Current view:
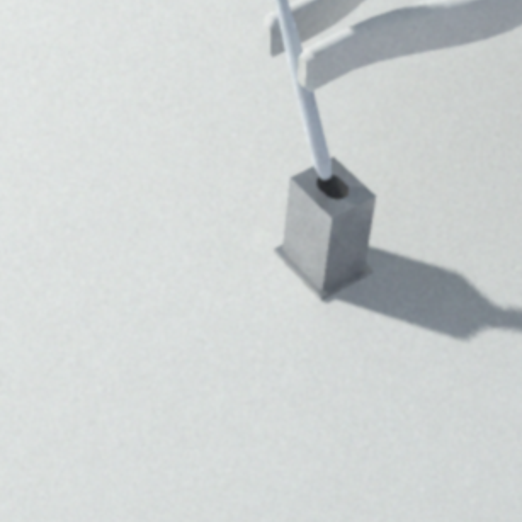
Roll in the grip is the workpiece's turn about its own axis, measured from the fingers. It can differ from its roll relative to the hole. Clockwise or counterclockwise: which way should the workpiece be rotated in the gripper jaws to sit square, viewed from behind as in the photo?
Counterclockwise

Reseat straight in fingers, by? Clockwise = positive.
-27°

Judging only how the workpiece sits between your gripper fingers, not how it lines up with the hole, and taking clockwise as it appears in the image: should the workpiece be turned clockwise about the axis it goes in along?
No

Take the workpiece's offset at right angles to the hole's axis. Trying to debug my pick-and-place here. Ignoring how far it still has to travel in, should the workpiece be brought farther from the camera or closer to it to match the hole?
Farther

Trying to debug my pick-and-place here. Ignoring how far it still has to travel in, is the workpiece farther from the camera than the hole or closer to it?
Closer

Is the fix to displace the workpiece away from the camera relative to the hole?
Yes

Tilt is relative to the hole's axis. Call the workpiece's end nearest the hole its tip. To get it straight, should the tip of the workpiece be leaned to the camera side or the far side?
Lean it 18° to the far side.

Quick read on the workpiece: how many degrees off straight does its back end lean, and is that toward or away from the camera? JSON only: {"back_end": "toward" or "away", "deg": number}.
{"back_end": "away", "deg": 18}

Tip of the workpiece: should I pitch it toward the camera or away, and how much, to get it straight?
Away, 18°

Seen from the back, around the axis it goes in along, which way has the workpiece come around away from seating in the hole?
Clockwise

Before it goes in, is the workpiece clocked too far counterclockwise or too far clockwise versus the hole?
clockwise

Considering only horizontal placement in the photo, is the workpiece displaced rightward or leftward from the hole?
It's displaced leftward.

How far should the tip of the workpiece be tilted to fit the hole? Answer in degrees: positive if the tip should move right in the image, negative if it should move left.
-19°

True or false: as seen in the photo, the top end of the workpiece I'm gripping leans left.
True
